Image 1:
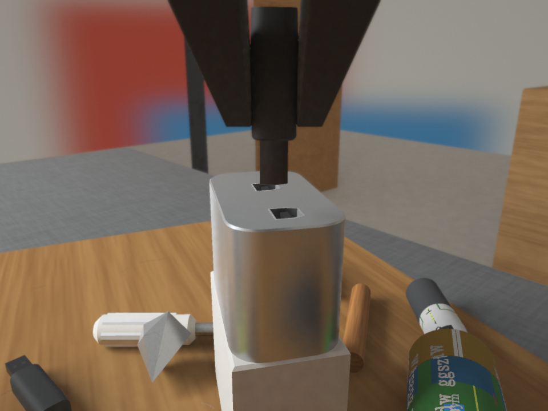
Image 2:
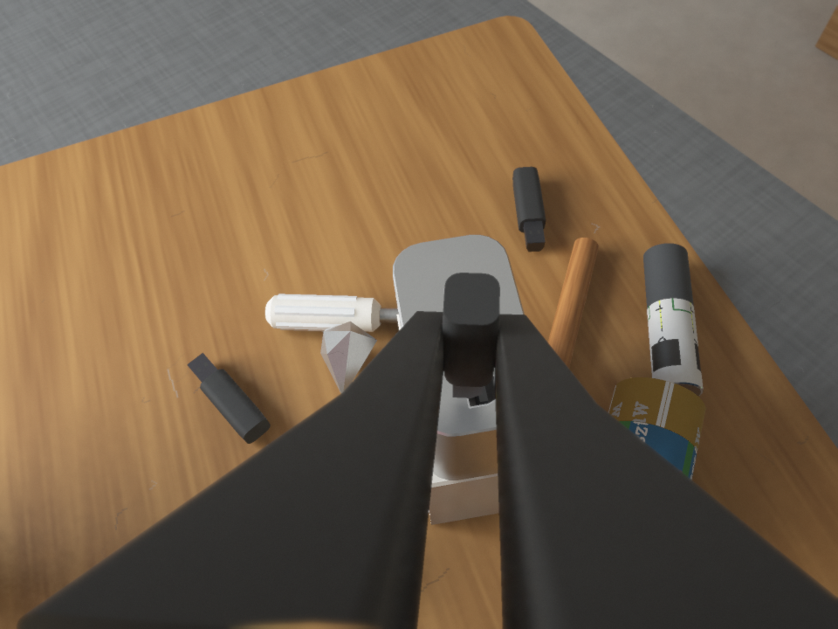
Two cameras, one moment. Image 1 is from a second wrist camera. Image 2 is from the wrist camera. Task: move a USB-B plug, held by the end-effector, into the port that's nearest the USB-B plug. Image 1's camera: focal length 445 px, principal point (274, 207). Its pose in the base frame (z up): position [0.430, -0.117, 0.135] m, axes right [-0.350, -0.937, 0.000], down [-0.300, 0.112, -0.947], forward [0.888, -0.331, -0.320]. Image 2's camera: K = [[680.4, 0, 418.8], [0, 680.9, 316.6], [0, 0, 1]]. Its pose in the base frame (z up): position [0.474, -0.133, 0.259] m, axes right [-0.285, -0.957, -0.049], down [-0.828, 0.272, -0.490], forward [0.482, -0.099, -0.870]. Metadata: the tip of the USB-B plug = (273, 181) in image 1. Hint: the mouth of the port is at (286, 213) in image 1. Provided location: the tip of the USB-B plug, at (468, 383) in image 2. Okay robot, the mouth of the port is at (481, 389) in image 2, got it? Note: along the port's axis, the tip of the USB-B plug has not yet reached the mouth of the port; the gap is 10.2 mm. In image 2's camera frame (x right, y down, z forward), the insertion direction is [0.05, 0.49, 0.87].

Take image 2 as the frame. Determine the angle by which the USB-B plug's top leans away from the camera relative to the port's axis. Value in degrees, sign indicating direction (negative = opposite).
-1
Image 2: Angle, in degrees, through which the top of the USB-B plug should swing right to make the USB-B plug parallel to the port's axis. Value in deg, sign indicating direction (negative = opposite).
0
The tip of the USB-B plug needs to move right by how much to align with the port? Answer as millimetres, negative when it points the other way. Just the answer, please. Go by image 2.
3.6
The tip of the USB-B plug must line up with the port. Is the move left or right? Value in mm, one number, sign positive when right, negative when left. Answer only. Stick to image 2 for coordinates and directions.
3.6
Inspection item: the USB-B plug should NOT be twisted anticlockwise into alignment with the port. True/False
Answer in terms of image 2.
False
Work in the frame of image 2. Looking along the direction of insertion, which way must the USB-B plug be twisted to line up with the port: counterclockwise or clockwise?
counterclockwise
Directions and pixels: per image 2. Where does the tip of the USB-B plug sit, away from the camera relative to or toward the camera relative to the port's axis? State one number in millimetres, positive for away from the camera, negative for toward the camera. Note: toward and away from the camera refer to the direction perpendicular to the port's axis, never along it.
-3.2
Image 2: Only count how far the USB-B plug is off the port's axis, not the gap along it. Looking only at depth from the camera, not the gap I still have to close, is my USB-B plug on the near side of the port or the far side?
It's on the near side.
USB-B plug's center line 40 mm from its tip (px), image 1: (274, 20)
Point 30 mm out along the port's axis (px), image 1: (287, 105)
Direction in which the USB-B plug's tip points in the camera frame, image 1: [0.00, 0.94, 0.34]
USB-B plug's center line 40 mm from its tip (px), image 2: (471, 304)
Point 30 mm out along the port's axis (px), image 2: (485, 336)
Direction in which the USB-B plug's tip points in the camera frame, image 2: [0.05, 0.47, 0.88]
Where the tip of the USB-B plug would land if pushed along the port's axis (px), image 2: (467, 399)
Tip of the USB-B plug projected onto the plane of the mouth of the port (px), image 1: (273, 216)
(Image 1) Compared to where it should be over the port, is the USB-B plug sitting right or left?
left
